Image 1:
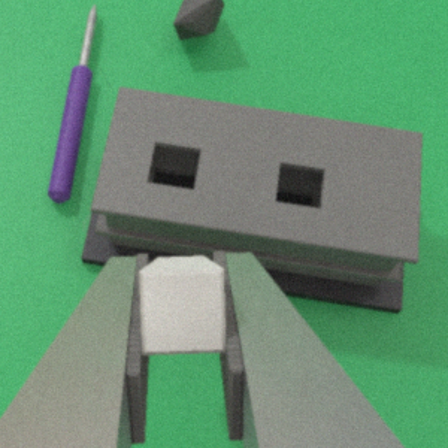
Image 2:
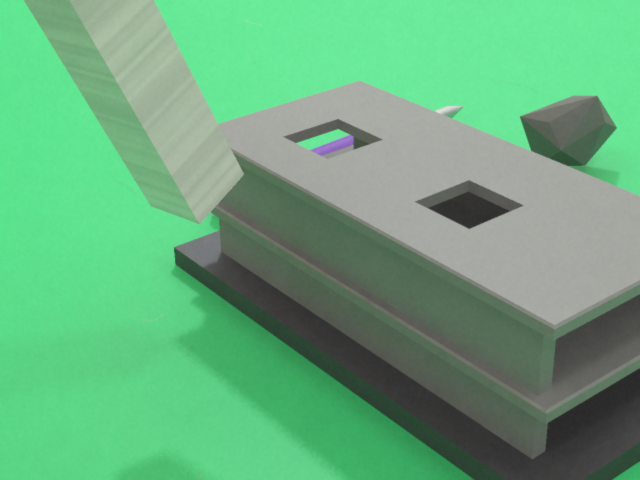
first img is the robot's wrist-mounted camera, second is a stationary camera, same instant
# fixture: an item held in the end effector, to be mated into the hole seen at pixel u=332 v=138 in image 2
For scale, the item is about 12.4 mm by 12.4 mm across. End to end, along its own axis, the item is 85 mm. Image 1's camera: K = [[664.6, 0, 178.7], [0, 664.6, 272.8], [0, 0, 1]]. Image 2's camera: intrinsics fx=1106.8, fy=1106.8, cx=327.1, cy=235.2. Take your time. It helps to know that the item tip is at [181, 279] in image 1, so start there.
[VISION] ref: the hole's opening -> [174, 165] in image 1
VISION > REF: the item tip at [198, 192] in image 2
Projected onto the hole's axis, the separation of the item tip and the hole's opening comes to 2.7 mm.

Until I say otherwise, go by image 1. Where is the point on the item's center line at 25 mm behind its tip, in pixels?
[181, 285]

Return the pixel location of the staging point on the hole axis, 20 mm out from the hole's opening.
[175, 127]

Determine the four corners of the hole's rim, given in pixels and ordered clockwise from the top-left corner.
[155, 141], [201, 149], [194, 189], [146, 182]

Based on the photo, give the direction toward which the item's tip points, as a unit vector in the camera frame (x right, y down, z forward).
[0.00, -0.05, 1.00]

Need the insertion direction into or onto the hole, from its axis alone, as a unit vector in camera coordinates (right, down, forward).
[-0.03, 0.37, 0.93]

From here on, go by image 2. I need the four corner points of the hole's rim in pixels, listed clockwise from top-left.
[283, 136], [338, 118], [383, 139], [327, 158]

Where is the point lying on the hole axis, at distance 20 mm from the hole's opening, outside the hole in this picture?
[331, 40]

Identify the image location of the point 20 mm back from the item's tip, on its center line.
[150, 107]

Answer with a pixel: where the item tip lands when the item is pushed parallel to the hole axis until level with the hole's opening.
[199, 206]

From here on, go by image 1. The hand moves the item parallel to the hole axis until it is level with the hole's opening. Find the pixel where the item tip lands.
[181, 282]

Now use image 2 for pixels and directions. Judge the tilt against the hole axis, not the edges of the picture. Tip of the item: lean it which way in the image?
Left

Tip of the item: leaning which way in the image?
Right

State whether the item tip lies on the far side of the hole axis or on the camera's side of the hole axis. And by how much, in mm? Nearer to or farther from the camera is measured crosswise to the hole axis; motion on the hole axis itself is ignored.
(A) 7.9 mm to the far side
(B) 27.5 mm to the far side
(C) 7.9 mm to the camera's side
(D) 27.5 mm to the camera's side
D

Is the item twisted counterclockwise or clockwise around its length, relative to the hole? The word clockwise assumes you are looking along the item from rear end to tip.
counterclockwise

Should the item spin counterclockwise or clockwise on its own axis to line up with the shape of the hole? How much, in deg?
11 deg clockwise

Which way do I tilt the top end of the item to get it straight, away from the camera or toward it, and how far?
Away from the camera, 16 degrees

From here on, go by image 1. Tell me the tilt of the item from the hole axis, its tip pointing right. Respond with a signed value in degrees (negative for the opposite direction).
0

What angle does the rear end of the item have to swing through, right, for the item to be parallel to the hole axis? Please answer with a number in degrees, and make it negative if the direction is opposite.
0
